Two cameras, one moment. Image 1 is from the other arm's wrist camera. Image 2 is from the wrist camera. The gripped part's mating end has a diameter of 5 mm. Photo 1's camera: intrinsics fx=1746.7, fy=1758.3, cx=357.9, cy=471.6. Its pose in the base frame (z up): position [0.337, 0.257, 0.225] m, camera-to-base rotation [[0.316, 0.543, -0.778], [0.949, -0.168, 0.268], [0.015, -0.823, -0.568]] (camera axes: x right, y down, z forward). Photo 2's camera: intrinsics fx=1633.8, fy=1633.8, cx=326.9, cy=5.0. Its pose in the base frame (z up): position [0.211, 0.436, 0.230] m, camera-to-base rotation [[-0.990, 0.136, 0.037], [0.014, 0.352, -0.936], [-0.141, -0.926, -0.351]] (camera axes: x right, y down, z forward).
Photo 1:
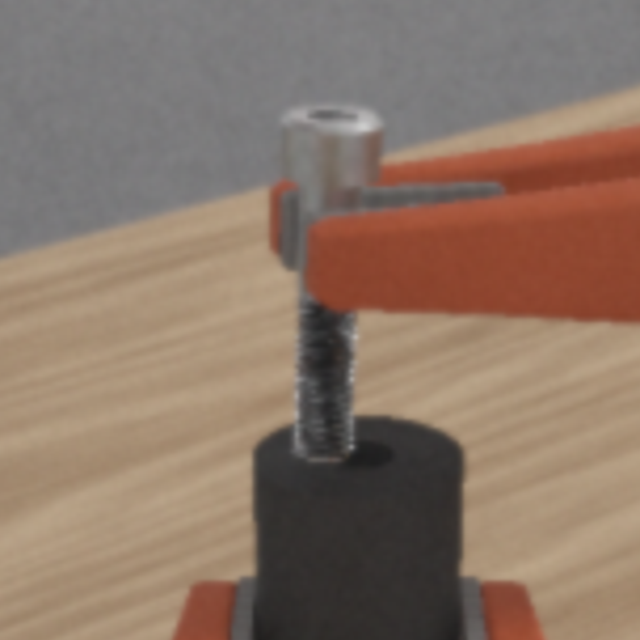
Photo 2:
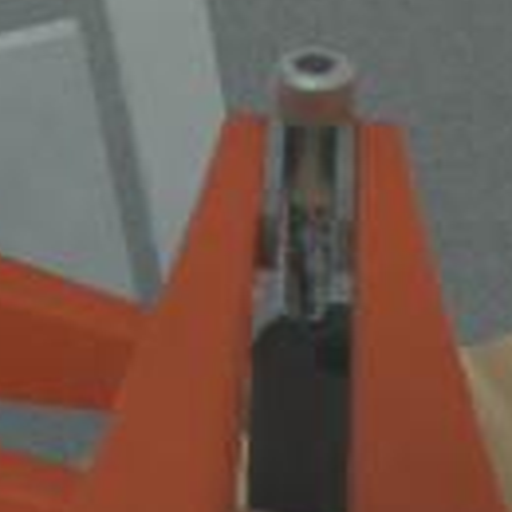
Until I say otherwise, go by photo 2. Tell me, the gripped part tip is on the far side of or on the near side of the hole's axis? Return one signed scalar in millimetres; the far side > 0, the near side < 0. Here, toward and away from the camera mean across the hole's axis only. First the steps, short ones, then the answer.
Photo 2: leading end at [302, 307], hole at [343, 355]
Photo 1: leading end at [322, 452], hole at [358, 454]
Let g be the gap along the axis, d the offset away from photo 2's camera, and s the offset to the right in photo 2
s ≈ -4.3 mm
In photo 2 it looks 4.4 mm out along the axis: 0.82 g + 0.58 d + 0.01 s = 4.4
In photo 1 it looks -2.9 mm across the axis (right is positive): -0.96 d - 0.28 s = -2.9
Solving: g = 2.4 mm, d = 4.3 mm
Answer: 4.3
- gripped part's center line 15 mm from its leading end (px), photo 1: [327, 275]
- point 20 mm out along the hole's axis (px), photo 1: [358, 225]
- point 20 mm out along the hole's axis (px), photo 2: [353, 177]
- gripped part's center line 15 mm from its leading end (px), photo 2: [308, 179]
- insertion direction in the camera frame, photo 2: [-0.04, 0.92, 0.39]
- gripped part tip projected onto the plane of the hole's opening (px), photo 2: [301, 328]
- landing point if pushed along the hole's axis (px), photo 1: [323, 479]
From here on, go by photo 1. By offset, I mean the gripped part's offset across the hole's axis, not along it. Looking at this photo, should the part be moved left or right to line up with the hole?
It should be moved right.
